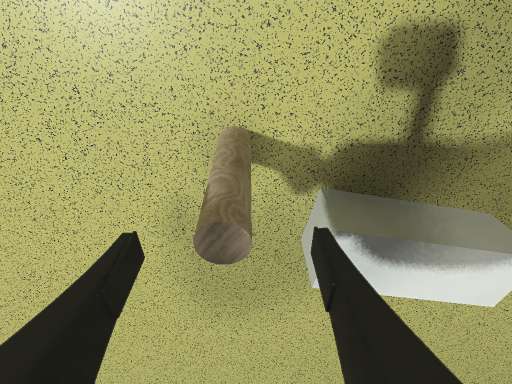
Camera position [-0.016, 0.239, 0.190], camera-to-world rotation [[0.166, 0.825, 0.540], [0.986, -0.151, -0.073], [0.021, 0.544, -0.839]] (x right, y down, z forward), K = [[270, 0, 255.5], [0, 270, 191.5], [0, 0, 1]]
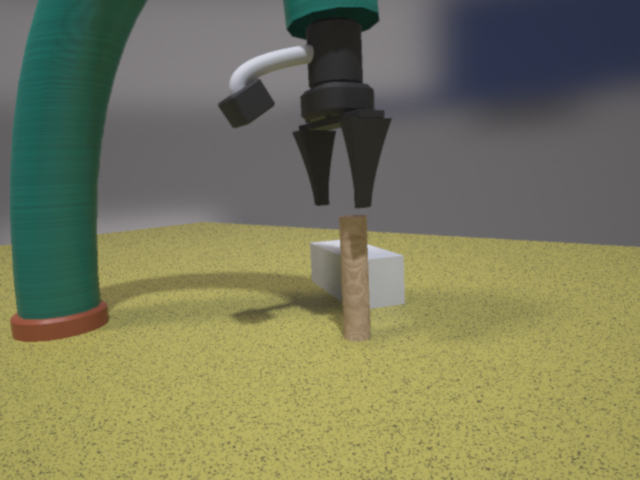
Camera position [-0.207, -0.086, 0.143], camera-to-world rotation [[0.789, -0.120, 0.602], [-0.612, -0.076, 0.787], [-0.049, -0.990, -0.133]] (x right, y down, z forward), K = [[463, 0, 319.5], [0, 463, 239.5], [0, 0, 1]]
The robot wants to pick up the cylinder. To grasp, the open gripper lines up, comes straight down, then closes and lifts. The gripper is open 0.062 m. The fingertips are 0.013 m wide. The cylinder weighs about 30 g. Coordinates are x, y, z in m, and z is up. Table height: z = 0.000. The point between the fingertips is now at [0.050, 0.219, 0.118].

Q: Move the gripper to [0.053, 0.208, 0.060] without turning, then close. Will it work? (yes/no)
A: yes

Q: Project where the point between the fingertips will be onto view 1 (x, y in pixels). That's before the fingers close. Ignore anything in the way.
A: [216, 175]

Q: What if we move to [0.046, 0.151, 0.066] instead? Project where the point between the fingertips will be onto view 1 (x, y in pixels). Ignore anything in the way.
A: [107, 185]

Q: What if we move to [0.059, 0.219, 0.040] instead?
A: [237, 164]

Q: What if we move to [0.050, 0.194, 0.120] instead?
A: [158, 256]

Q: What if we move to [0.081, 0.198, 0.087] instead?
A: [204, 249]

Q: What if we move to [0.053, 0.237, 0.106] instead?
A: [273, 220]

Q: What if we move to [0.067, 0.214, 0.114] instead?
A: [223, 267]

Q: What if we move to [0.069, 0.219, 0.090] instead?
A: [239, 229]
